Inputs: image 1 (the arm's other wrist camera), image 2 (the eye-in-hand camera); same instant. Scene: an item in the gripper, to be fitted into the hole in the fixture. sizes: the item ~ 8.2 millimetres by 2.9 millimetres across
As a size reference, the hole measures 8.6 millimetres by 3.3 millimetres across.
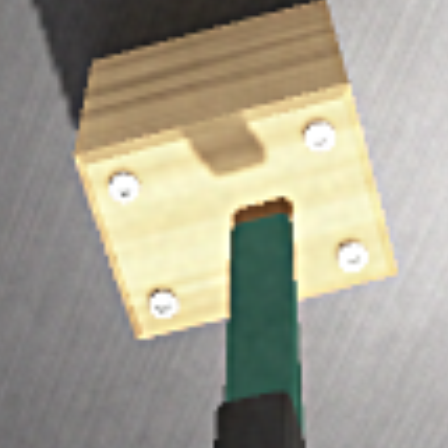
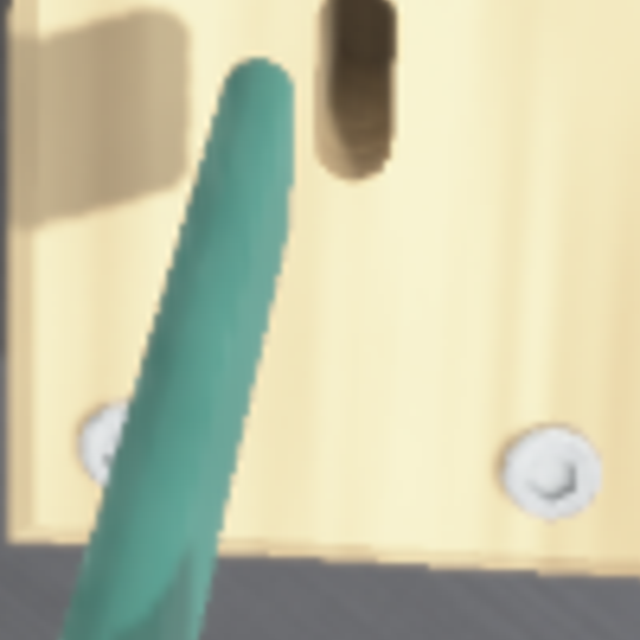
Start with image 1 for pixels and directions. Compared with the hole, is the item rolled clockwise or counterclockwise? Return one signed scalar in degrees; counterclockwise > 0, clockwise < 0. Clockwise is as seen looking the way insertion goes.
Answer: 0

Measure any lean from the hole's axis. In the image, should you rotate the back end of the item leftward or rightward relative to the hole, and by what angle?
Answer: Rightward, 2°

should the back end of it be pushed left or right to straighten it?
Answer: right

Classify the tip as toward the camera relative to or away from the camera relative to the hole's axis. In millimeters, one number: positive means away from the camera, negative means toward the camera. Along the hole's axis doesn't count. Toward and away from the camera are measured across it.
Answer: -3.1

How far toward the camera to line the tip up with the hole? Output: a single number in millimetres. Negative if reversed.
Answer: -3.1

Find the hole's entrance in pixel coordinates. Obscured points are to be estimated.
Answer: (262, 214)

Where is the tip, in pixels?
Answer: (261, 228)

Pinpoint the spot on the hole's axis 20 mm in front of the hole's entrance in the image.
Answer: (269, 282)

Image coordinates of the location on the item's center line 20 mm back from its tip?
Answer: (262, 304)

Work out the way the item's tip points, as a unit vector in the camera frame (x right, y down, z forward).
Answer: [-0.01, -0.41, 0.91]

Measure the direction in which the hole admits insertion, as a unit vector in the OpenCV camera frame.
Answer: [-0.04, -0.40, 0.92]

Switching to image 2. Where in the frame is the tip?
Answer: (256, 156)

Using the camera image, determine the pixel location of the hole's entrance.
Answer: (354, 84)

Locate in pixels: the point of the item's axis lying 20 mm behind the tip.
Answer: (206, 352)

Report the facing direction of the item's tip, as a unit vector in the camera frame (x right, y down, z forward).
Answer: [0.10, -0.40, 0.91]

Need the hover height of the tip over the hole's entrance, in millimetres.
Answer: 11.0

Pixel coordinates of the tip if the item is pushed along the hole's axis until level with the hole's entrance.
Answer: (279, 75)

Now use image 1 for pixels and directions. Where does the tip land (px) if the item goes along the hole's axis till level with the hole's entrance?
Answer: (258, 193)
